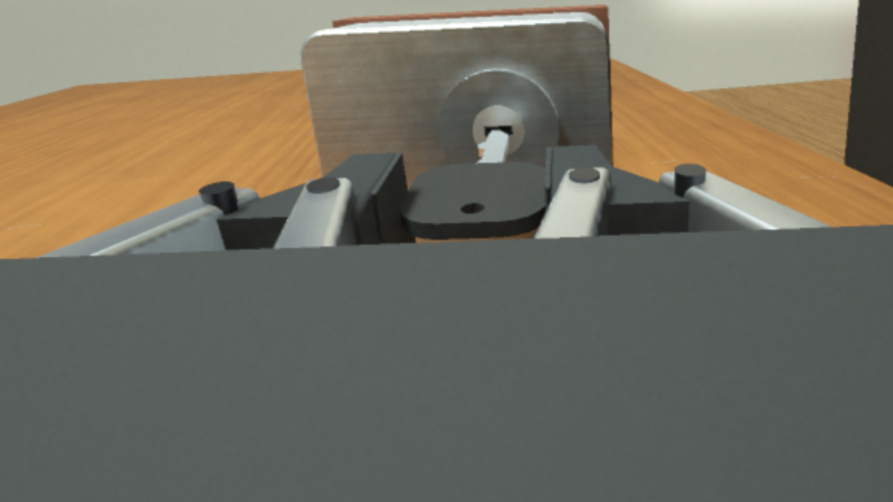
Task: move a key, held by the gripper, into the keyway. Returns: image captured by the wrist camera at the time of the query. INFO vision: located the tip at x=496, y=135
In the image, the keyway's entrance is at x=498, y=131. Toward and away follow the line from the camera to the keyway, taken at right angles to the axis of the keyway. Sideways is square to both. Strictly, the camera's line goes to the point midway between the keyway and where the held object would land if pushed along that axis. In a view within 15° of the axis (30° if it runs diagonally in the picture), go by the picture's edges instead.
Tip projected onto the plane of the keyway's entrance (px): x=498, y=131
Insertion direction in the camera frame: [0.01, -0.31, 0.95]
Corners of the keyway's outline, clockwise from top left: x=484, y=126, x=512, y=125, x=513, y=135, x=485, y=137
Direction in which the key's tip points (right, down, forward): [-0.02, -0.41, 0.91]
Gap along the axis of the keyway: 4 mm
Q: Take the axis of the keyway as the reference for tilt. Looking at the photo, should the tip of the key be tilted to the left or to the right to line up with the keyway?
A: To the right.
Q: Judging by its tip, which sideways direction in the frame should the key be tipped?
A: Right
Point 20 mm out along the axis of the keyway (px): x=486, y=154
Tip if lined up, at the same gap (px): x=496, y=134
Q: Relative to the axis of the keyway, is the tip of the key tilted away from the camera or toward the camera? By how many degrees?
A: Toward, 4.4°
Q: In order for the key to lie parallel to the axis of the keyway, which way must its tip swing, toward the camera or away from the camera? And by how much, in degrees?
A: Away, 4.4°
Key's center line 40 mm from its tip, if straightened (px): x=465, y=192
